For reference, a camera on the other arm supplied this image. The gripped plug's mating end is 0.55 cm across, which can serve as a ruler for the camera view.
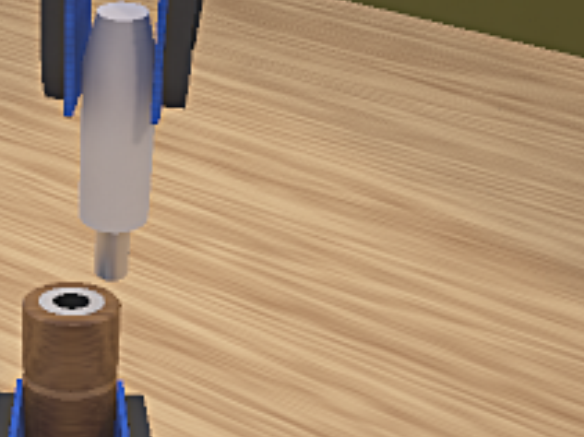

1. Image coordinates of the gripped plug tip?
[110, 275]

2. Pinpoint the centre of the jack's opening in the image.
[71, 301]

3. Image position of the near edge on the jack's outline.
[71, 309]

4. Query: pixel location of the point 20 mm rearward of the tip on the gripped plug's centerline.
[116, 160]

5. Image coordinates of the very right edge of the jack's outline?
[90, 301]

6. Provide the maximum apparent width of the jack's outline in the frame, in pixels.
38

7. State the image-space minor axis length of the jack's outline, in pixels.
16

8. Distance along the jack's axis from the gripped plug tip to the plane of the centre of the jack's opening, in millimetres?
2.5 mm

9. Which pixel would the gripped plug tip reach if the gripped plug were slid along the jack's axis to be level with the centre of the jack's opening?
[110, 289]

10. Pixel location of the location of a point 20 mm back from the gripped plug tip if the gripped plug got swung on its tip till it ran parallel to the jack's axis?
[116, 151]

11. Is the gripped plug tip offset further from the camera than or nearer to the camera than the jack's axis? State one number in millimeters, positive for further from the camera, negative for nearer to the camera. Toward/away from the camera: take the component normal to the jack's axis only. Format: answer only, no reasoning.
4.8

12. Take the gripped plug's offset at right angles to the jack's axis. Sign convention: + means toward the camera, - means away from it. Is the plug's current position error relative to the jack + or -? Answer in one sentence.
The error is -.

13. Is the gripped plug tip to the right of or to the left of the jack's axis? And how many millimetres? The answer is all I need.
6.1 mm right

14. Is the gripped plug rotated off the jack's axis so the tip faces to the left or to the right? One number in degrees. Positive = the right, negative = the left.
0

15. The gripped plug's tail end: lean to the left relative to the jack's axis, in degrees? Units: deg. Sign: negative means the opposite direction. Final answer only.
0

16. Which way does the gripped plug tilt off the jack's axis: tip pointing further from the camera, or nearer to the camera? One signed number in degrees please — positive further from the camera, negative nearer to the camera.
10

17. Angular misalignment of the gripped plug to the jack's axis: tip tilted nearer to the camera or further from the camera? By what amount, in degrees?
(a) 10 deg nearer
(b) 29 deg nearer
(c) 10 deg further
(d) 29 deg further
c
